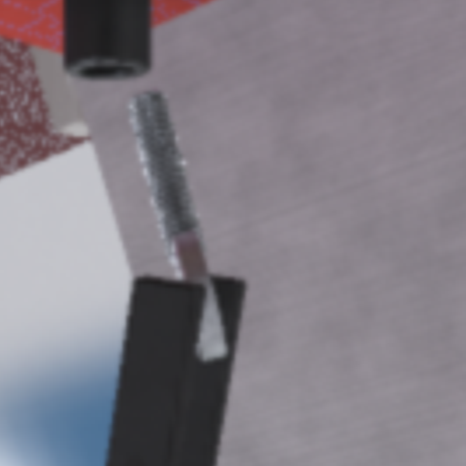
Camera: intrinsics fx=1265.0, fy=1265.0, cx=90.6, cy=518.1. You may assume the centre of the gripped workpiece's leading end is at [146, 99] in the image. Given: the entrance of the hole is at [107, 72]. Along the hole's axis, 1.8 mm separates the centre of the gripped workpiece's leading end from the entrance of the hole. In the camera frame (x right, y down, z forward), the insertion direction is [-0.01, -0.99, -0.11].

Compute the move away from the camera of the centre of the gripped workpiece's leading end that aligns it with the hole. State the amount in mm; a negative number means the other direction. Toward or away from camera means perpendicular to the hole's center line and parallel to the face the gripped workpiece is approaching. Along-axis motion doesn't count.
-6.7

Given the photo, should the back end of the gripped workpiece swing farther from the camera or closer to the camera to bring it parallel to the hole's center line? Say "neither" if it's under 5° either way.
Farther

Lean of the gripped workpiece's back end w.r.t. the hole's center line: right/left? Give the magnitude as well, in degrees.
Right, 13°

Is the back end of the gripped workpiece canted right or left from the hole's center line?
Right

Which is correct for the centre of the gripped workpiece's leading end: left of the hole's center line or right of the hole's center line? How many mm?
Right, 4.6 mm

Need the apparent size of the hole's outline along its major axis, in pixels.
51 px

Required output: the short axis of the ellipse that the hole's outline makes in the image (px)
12 px

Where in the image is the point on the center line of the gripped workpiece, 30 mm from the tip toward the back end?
[206, 330]

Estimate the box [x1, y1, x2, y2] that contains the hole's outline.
[82, 65, 133, 77]

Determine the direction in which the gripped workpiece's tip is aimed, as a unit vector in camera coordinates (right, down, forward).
[-0.24, -0.96, 0.11]

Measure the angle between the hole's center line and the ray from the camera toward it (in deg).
77°

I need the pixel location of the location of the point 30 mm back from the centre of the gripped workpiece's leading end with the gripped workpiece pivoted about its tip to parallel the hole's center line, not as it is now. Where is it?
[148, 344]

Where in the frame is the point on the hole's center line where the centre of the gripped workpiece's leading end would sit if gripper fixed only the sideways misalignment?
[107, 88]

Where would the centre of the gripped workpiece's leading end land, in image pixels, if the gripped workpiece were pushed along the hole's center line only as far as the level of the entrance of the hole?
[146, 84]
